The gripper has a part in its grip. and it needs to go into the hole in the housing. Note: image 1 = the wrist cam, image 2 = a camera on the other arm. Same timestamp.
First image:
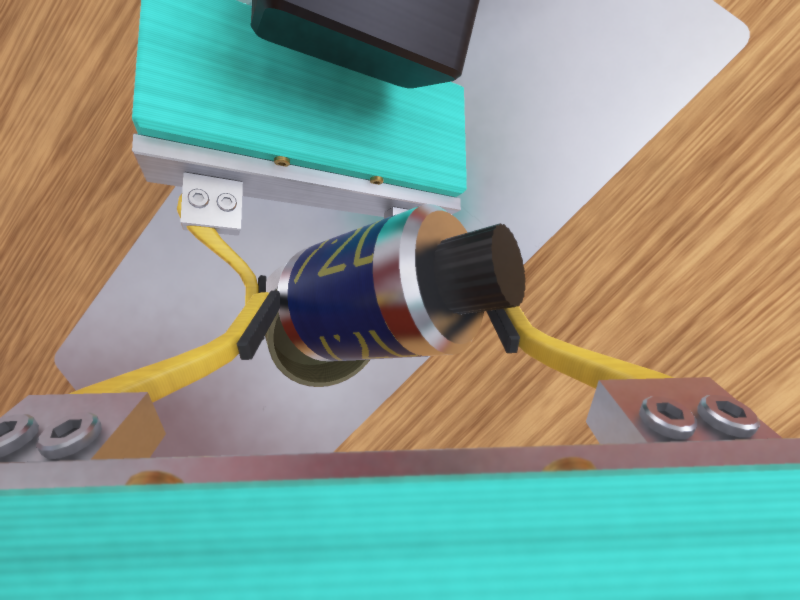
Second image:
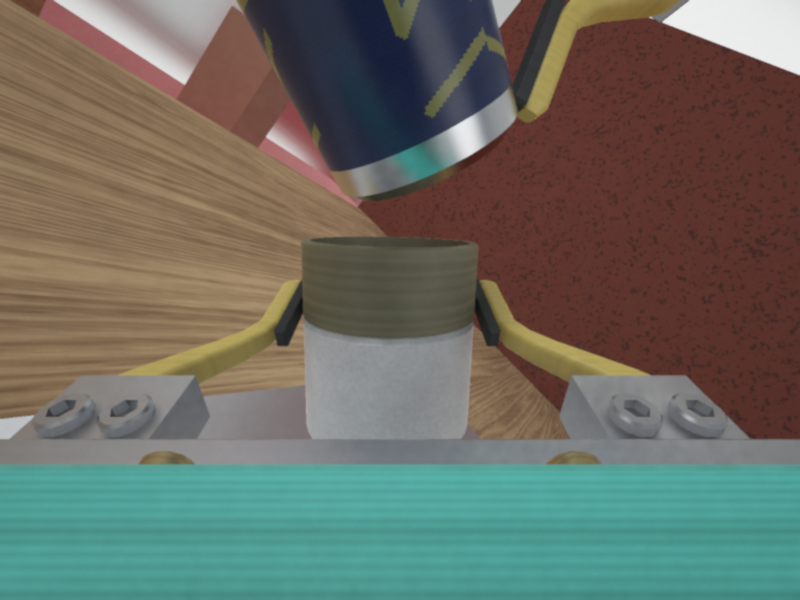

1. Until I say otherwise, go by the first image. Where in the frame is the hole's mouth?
x=328, y=333

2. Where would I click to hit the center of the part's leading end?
x=324, y=303

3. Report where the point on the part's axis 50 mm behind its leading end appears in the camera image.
x=488, y=269

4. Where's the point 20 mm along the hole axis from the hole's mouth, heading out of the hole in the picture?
x=345, y=355

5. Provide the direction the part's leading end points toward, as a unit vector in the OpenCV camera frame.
[-0.78, 0.16, 0.60]

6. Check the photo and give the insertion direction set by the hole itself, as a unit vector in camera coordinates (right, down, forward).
[-0.42, -0.20, 0.88]

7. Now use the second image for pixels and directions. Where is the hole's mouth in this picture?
x=390, y=240

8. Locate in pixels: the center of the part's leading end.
x=427, y=159

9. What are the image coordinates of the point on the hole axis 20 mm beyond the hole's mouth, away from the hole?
x=392, y=146

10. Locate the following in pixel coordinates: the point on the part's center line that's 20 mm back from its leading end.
x=377, y=32

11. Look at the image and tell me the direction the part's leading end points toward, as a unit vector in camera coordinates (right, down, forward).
[0.41, 0.76, 0.51]

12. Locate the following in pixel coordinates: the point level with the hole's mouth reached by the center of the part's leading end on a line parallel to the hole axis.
x=424, y=246

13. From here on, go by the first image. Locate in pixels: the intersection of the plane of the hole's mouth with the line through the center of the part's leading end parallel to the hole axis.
x=312, y=291

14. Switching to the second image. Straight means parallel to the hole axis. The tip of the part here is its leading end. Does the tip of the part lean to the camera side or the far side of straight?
It leans to the far side, by 24°.

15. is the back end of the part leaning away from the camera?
no

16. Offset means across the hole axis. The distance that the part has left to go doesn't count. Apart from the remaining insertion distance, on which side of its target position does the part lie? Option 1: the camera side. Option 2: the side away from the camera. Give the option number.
1

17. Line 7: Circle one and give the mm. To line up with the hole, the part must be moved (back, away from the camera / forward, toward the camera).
Back, away from the camera, 14.0 mm

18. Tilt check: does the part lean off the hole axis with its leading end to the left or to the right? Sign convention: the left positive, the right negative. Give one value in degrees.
-25

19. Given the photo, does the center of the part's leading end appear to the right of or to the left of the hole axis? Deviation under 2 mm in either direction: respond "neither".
Right

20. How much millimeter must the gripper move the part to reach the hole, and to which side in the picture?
6.8 mm to the left

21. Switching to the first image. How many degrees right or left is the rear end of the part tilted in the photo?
28° right.

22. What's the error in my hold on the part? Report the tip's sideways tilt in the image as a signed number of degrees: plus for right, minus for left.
-28°
